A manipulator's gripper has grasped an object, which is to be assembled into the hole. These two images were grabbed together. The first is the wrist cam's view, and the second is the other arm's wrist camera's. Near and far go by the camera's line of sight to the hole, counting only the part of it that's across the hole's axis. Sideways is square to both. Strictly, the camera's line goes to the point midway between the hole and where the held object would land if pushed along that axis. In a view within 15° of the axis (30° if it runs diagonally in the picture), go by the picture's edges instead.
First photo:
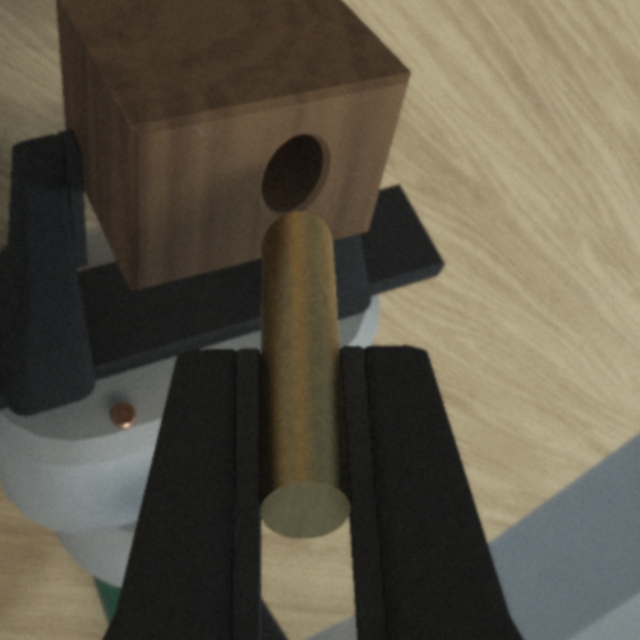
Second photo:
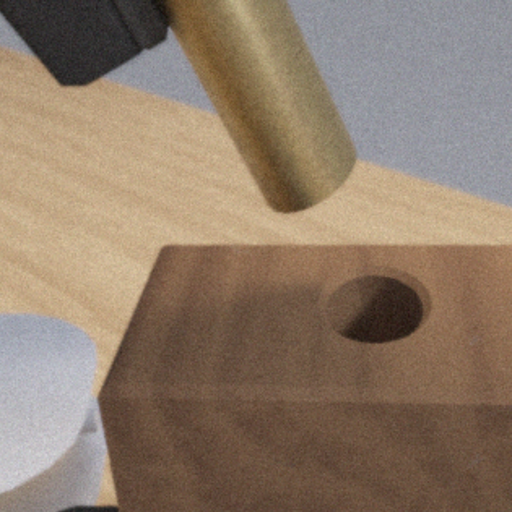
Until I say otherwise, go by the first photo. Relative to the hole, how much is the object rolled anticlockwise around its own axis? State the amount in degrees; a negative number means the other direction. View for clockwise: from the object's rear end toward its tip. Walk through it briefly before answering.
Across its tip, its midline runs from [261, 247] to [331, 249]
Matched to the hole, that would run from [261, 245] to [331, 251]
So it's rolled about 5° anticlockwise
Answer: 5

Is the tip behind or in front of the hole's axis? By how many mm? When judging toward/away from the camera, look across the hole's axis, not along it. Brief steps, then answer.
The first photo: tip at [296, 248], hole at [294, 178]
The second photo: tip at [310, 174], hole at [374, 301]
Let g be the gap along the axis, d the offset away from the first photo's camera, and s the offset to the right in the first photo
s ≈ -4.5 mm
In the first photo it looks 6.6 mm out along the axis: 0.76 g + 0.65 d + 0.02 s = 6.6
In the second photo it looks 10.0 mm out along the axis: 0.88 g - 0.41 d + 0.26 s = 10.0
Solving: g = 11.3 mm, d = -2.9 mm
Answer: 2.9 mm in front

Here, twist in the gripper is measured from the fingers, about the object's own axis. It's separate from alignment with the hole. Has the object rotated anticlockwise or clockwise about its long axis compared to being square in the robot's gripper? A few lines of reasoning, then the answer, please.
Across its tip, its midline runs from [261, 247] to [331, 249]
Square in the fingers, that would run from [261, 249] to [332, 247]
So it's rolled about 5° clockwise
Answer: Clockwise

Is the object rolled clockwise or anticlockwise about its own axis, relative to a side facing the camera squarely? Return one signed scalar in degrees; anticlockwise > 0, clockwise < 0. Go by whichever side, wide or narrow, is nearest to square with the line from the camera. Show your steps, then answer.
Across its tip, its midline runs from [261, 247] to [331, 249]
Square to the camera, that would run from [261, 249] to [332, 247]
So it's rolled about 5° clockwise
Answer: -5

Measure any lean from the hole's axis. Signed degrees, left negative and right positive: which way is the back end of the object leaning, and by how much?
-23°

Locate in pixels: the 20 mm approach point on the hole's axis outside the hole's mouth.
[375, 291]

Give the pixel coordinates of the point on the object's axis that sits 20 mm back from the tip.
[301, 400]

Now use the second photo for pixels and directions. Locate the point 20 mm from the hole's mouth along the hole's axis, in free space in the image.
[381, 58]

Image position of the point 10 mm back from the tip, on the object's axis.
[251, 57]

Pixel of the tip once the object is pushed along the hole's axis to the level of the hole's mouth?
[312, 300]

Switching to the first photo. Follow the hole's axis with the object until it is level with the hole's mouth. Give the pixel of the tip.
[255, 186]

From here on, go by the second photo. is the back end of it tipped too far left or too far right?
left

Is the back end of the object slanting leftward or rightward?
It slants leftward.
